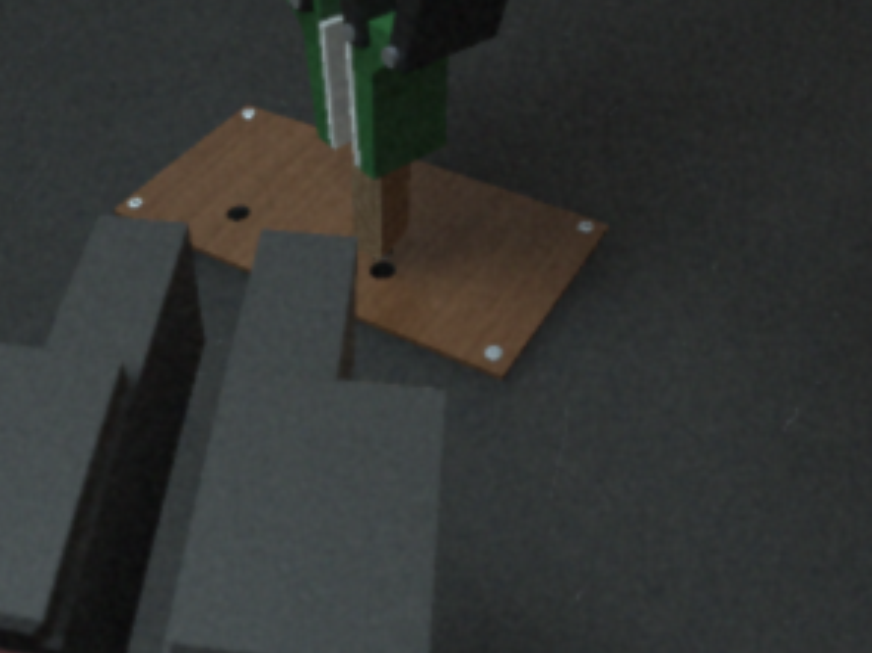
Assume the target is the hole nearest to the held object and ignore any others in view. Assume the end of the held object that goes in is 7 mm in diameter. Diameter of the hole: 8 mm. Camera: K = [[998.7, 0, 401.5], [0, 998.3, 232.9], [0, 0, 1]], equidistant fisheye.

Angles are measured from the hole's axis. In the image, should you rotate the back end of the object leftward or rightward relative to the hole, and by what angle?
Leftward, 3°
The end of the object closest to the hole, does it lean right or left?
It leans left.
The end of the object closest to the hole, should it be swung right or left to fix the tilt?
It should be swung right.
